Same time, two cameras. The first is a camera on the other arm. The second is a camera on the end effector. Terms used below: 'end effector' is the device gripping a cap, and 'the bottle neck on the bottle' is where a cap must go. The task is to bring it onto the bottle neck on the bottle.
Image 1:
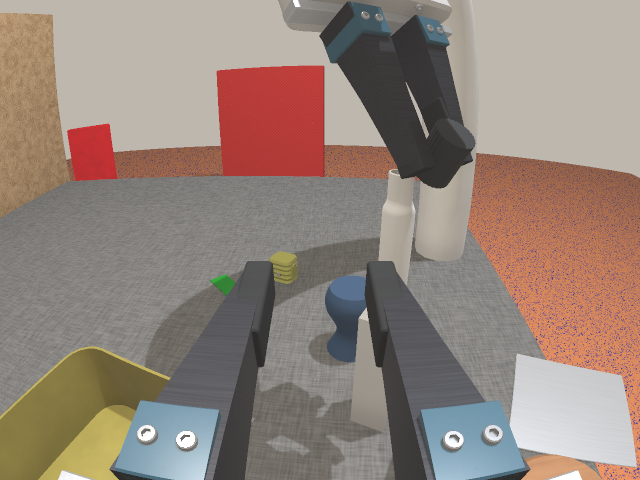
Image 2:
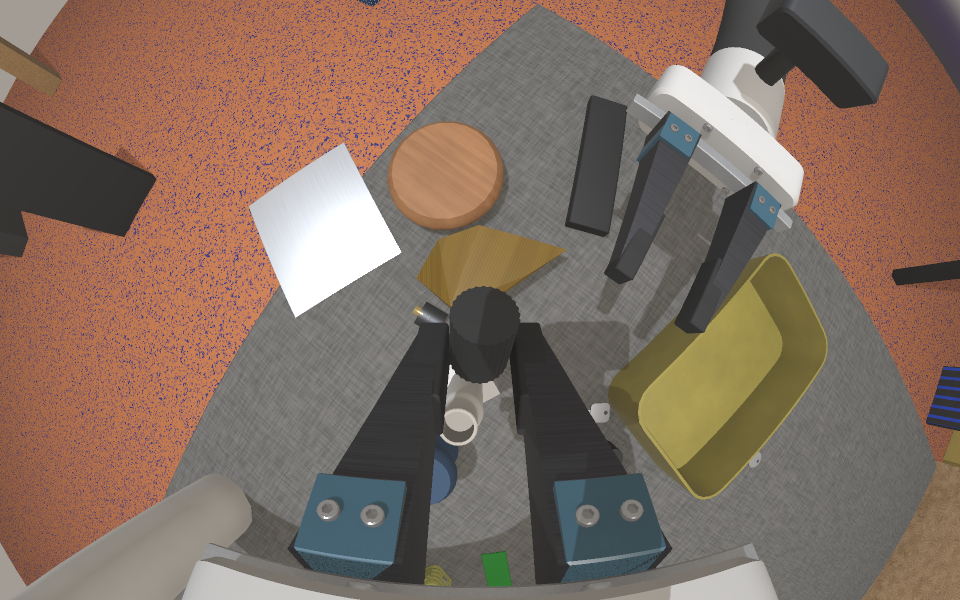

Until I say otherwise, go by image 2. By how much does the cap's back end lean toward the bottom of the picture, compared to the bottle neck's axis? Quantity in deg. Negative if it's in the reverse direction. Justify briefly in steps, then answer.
Leading end at [478, 356]
20 mm back along its center line: [483, 325]
If it were straight, that would be at [478, 363]
The difference has a component of 37.1 px toward the top of the picture
At about 3.45 px/mm, that's 37.1 / 3.45 = 10.8 mm
Its back end leans asin(10.8 / 20) = 33° that way, so its leading end points toward the bottom of the picture
Final answer: -33
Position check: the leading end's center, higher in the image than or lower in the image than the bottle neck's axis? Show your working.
Leading end at [478, 356], bottle neck at [457, 427]
Gap along the axis ≈ 7.1 mm
Pushed straight on, it lands at [478, 354]
Its miss has a component of 73.0 px toward the top of the picture
Scale that way ≈ 2.71 px/mm
Offset = 73.0 / 2.71 = 26.9 mm
Final answer: Higher
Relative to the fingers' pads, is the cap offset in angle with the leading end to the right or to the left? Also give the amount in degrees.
4° left
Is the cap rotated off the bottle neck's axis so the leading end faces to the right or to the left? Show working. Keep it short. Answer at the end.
Leading end at [478, 356]
20 mm back along its center line: [483, 325]
If it were straight, that would be at [478, 363]
The difference has a component of 5.3 px to the right
At about 3.46 px/mm, that's 5.3 / 3.46 = 1.5 mm
Its back end leans asin(1.5 / 20) = 4° that way, so its leading end points to the left
Final answer: Left
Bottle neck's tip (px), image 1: [401, 172]
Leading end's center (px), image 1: [430, 172]
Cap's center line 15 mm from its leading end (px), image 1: [444, 150]
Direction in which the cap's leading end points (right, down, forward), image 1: [-0.23, 0.54, 0.81]
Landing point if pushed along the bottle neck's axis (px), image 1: [429, 187]
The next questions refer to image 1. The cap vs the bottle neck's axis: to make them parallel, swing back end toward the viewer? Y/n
No
